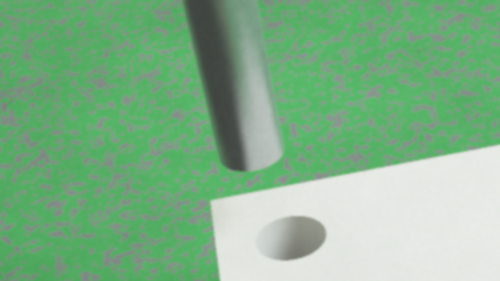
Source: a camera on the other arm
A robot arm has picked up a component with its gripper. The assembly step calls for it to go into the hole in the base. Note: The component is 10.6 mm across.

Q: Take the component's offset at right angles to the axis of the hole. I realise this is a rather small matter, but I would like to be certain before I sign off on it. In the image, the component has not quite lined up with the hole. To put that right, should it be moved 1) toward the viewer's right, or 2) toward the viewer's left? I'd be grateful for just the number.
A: 1
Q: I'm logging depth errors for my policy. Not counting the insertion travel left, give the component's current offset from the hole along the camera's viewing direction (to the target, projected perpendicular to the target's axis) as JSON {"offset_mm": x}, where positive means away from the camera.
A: {"offset_mm": 6.4}
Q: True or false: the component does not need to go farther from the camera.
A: True
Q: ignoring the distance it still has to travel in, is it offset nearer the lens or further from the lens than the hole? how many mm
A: further from the lens, 6.4 mm
